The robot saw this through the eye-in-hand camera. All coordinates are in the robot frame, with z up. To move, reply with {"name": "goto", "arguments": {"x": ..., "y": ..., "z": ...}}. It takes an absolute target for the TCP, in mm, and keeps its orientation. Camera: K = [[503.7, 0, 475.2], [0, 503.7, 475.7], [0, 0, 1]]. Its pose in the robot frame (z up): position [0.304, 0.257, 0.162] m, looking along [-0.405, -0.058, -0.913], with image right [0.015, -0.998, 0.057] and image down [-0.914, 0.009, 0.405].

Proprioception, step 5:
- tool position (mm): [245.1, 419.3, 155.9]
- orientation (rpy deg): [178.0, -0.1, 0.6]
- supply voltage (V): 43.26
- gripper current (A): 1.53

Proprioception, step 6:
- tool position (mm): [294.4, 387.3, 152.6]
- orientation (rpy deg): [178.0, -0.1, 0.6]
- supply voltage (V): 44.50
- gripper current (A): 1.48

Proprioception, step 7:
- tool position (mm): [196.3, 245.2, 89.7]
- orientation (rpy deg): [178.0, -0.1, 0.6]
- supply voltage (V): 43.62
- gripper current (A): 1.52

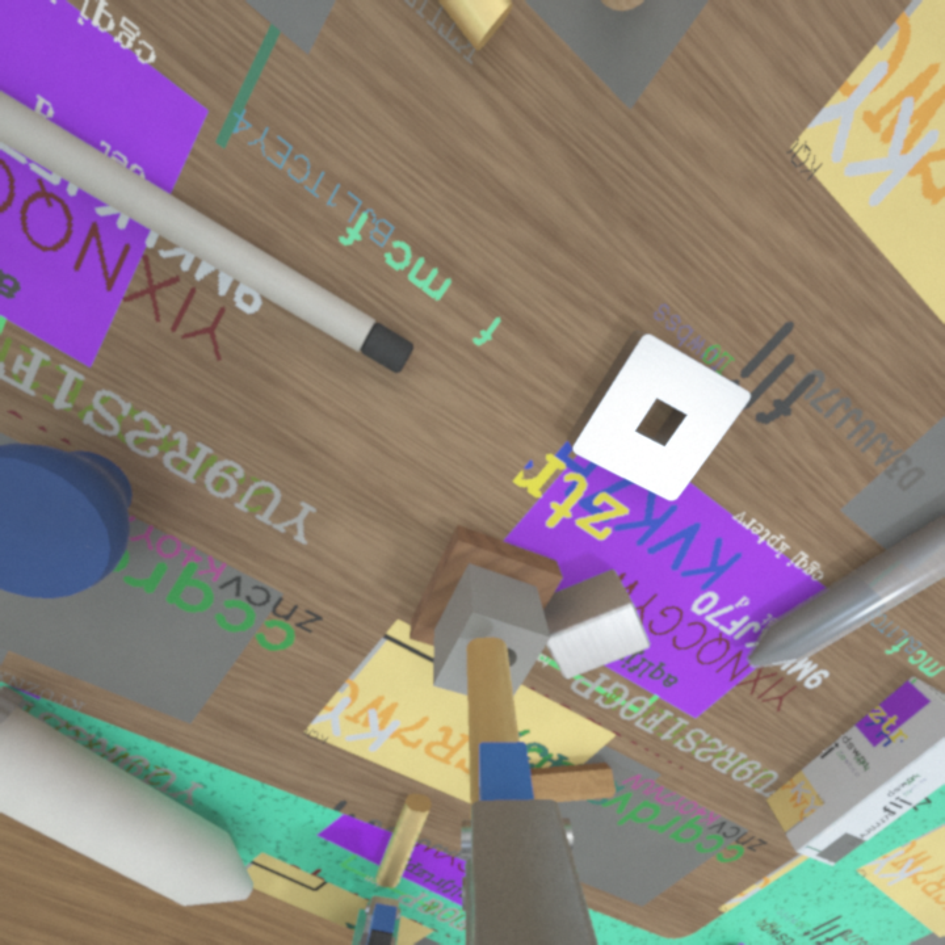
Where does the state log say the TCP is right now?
[196.3, 245.2, 89.7]

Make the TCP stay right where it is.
{"name": "goto", "arguments": {"x": 196.3, "y": 245.2, "z": 89.7}}

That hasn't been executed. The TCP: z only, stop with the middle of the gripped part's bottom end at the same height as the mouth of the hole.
{"name": "goto", "arguments": {"x": 196.3, "y": 245.2, "z": 83.1}}

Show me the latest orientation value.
[178.0, -0.1, 0.6]
